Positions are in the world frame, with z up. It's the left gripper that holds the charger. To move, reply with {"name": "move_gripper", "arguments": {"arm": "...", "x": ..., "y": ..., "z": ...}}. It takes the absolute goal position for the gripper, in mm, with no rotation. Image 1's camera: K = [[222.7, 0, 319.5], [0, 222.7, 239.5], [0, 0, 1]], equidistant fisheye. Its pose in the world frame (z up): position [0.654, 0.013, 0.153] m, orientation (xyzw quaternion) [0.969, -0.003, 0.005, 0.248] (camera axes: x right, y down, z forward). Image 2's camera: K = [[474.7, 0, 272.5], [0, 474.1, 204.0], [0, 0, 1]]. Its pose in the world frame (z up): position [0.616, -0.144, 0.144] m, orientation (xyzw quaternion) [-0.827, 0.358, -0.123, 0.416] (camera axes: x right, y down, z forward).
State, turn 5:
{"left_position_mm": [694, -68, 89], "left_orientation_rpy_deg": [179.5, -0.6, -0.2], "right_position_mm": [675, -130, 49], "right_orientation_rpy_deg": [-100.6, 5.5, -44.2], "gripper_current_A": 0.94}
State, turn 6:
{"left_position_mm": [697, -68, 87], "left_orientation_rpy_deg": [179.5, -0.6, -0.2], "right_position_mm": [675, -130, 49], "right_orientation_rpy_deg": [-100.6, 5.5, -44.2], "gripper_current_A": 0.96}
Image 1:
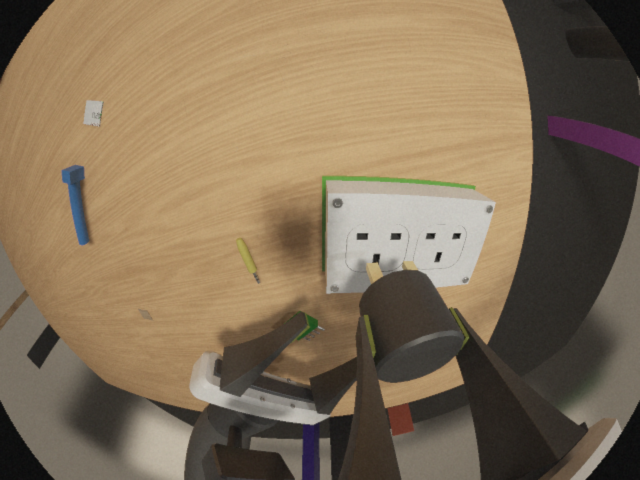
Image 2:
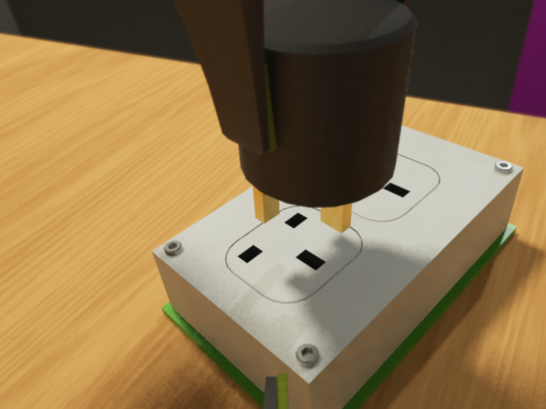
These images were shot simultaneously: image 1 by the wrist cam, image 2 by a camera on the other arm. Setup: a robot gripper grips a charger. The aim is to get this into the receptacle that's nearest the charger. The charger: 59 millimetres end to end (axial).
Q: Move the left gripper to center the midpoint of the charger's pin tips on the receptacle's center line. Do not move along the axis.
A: {"name": "move_gripper", "arguments": {"arm": "left", "x": 694, "y": -60, "z": 87}}
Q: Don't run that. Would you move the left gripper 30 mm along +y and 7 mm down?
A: {"name": "move_gripper", "arguments": {"arm": "left", "x": 697, "y": -38, "z": 80}}
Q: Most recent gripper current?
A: 0.96 A
